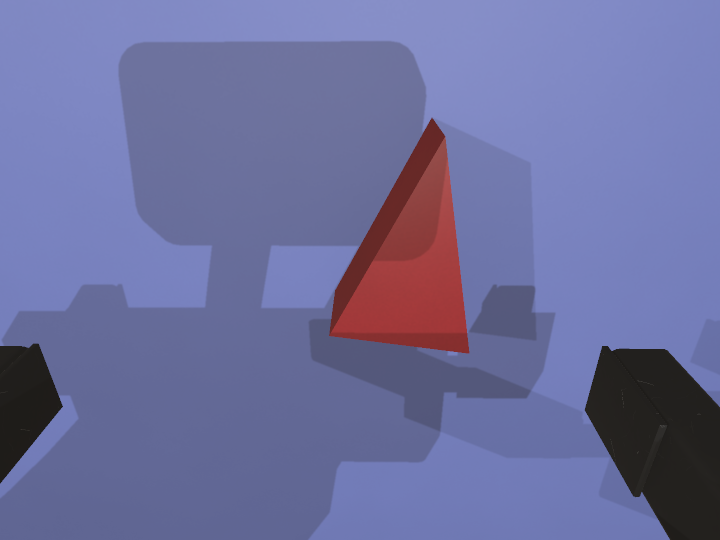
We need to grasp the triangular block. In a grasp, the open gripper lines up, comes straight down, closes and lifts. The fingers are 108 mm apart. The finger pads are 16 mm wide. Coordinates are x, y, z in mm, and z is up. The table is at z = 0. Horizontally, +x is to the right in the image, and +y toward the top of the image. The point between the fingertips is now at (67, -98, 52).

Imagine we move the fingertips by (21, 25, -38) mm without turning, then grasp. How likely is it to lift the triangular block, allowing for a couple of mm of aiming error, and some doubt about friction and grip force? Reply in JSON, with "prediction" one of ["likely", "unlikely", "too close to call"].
{"prediction": "likely"}
